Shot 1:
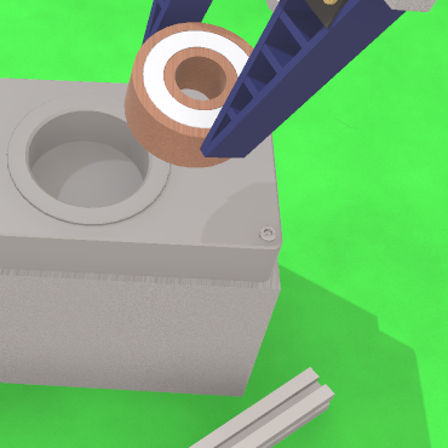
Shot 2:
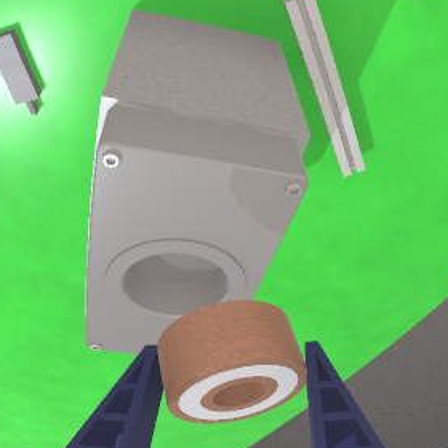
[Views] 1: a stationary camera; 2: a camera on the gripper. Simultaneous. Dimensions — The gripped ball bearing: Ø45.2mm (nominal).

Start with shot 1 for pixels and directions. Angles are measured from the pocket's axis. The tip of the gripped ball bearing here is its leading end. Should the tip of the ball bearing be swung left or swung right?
It should be swung right.
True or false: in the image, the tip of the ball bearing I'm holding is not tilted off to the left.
False
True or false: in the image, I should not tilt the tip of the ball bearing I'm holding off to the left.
True
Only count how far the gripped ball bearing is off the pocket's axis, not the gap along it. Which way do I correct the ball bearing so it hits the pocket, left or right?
left
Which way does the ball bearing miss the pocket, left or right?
right
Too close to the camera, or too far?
Too close.
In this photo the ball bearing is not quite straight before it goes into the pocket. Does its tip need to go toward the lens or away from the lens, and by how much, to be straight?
Toward the lens, 8°
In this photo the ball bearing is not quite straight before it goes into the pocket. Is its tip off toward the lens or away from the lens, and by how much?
Away from the lens, 8°
